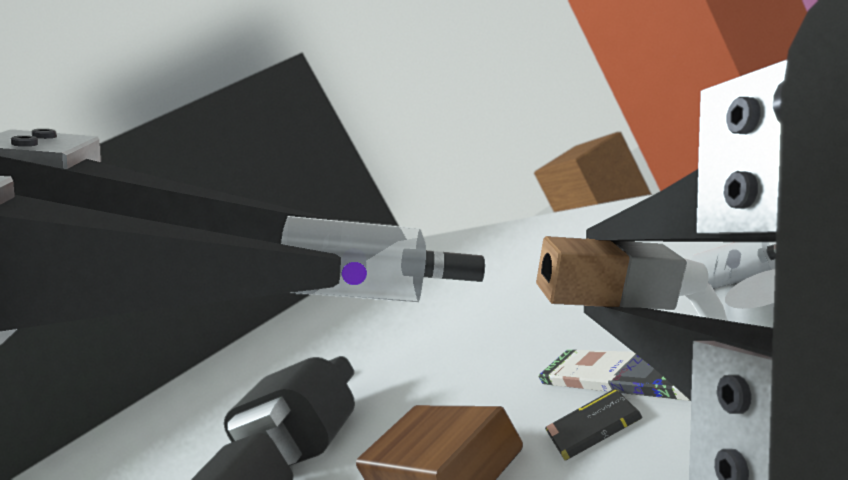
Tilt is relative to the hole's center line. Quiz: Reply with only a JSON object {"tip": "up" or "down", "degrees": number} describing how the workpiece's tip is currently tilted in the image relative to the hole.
{"tip": "down", "degrees": 2}

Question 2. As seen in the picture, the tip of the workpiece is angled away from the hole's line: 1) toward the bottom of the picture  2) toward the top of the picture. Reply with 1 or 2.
1

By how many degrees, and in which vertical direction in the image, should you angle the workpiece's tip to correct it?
2° up

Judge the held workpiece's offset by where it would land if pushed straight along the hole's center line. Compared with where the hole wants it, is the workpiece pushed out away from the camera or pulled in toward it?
Pushed out

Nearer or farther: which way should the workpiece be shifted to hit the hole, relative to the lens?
Nearer

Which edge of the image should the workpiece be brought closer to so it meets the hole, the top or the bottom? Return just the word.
top

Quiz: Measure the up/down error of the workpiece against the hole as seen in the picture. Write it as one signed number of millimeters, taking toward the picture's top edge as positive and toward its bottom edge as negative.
-0.8 mm

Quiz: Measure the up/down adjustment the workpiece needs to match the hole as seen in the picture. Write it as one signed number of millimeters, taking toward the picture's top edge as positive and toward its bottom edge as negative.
+0.8 mm
